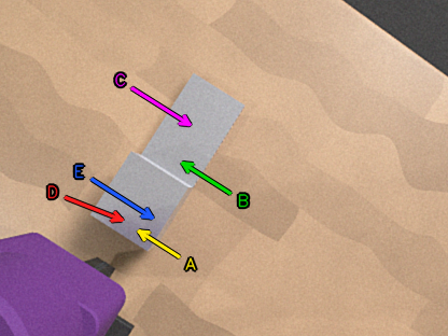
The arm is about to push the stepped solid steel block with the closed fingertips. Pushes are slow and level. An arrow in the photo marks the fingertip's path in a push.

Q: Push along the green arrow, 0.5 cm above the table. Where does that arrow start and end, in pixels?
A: From (229, 193) to (183, 163)

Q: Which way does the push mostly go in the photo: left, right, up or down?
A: left

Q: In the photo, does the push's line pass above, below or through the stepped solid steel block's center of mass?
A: Above it

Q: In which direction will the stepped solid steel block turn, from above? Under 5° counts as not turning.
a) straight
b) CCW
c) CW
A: b
